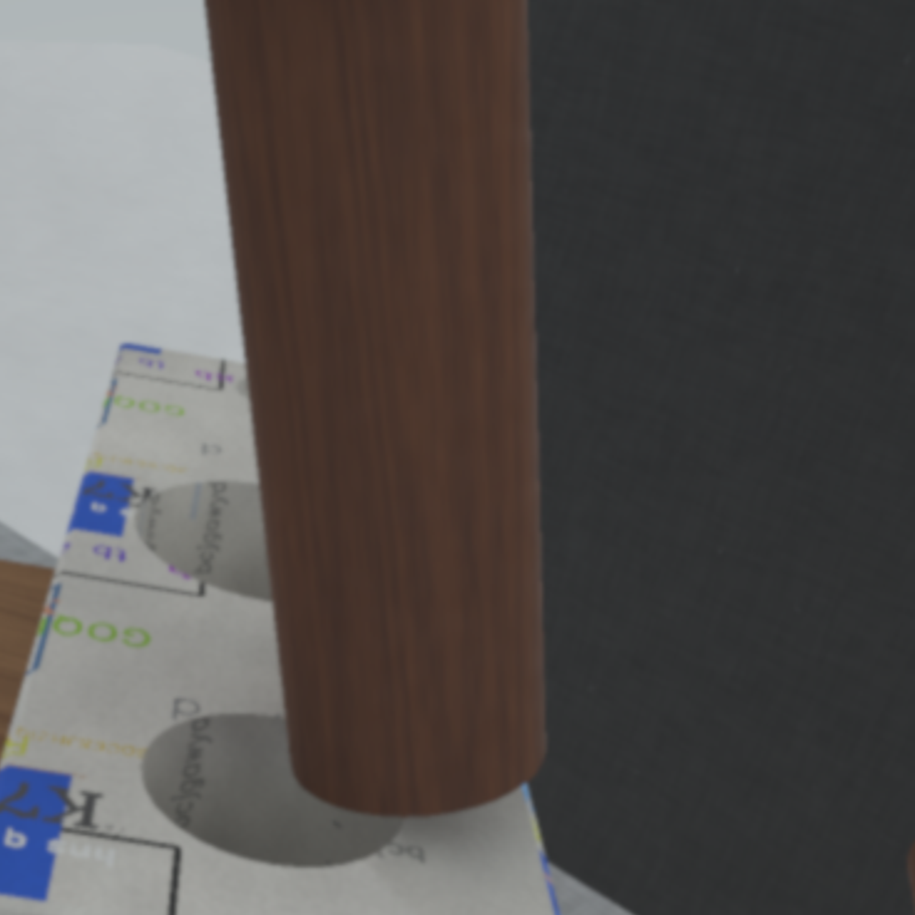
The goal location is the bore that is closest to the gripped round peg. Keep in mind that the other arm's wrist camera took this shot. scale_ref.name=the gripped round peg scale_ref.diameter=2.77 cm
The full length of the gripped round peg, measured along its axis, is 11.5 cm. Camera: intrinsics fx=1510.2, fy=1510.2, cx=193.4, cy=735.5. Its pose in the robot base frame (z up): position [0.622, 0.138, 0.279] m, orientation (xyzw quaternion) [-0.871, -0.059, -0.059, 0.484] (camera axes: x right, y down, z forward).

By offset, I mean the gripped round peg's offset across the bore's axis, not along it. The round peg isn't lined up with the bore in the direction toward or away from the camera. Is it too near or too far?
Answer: Too far
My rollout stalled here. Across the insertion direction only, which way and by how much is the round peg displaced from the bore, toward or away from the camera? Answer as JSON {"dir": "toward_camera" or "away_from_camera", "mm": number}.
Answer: {"dir": "away_from_camera", "mm": 7}
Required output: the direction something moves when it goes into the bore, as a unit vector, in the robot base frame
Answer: [0.00, 0.00, -1.00]
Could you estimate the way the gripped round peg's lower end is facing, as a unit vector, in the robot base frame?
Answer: [0.29, -0.07, -0.96]
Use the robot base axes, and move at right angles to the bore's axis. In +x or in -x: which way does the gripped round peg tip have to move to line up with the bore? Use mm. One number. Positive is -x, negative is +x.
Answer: 15
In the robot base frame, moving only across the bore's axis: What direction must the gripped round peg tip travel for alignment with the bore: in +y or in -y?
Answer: -y
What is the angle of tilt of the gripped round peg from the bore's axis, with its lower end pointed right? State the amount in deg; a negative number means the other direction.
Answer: 17
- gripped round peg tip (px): [416, 751]
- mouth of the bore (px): [273, 784]
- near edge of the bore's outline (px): [248, 859]
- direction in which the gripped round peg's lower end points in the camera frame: [0.13, 0.88, 0.46]
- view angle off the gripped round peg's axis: 61°
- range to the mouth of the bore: 16.3 cm
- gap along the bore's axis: 4 mm
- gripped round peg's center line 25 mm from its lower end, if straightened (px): [474, 545]
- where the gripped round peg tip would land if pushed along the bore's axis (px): [407, 783]
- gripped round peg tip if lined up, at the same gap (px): [280, 752]
